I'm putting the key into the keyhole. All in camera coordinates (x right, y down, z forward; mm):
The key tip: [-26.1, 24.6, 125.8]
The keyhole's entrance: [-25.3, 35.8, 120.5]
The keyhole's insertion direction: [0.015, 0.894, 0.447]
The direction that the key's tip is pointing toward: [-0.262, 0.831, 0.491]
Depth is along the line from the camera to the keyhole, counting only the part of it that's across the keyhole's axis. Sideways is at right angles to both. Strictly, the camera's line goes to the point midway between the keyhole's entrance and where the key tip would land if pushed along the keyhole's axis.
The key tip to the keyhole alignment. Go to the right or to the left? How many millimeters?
1.9 mm left
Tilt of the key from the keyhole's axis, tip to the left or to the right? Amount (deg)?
14° left
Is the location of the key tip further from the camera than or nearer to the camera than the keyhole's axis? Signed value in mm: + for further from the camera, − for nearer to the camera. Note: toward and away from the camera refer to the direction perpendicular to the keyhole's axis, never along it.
9.5
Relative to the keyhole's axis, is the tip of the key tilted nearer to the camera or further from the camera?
further
